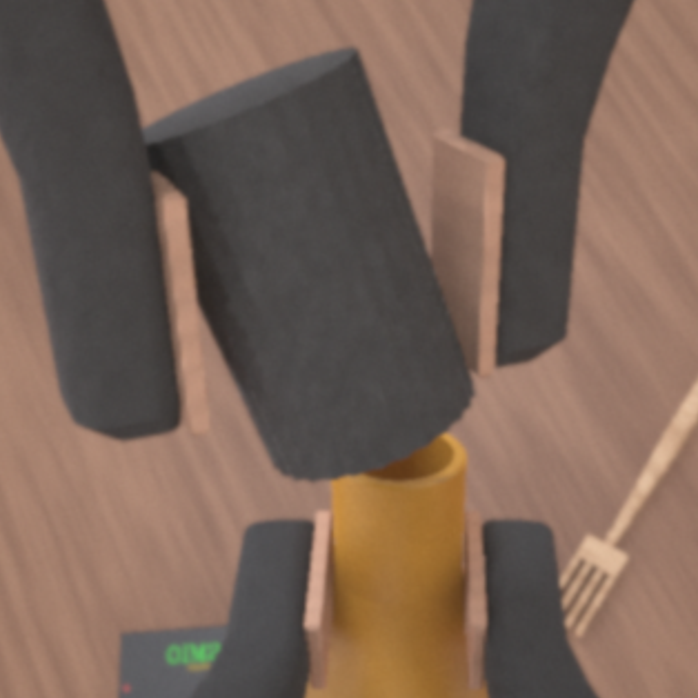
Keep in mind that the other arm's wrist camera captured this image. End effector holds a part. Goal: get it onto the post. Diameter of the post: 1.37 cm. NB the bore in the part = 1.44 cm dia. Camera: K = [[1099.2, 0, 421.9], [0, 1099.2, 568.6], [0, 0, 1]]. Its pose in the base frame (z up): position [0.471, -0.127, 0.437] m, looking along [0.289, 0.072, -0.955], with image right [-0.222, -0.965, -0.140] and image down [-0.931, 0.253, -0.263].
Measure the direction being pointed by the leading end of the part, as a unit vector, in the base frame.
[-0.67, -0.08, -0.74]

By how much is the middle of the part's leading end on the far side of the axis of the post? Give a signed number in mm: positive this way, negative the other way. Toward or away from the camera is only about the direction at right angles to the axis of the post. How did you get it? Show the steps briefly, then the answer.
Leading end at (372, 422), post at (398, 452)
Gap along the axis ≈ 9.6 mm
Pushed straight on, it lands at (374, 516)
Its miss has a component of 63.6 px towards the camera
Scale that way ≈ 5.26 px/mm
Offset = 63.6 / 5.26 = 12.1 mm
=> -12.1

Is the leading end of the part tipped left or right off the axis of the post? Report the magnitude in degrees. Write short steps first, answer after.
Leading end at (372, 422)
20 mm back along its center line: (281, 197)
If it were straight, that would be at (368, 185)
The difference has a component of 88.5 px left
At about 13.13 px/mm, that's 88.5 / 13.13 = 6.7 mm
Its rear end leans asin(6.7 / 20) = 20° that way, so its leading end points right
=> right, 20°

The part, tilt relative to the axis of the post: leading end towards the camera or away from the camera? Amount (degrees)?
towards, 3°

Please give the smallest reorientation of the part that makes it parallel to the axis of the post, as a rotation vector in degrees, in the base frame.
[15, -3, -13]

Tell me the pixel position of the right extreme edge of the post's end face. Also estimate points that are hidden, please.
(466, 452)

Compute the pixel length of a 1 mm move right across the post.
10.0

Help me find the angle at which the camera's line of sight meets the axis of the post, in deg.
61°

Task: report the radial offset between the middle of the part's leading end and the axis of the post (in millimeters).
12.3 mm
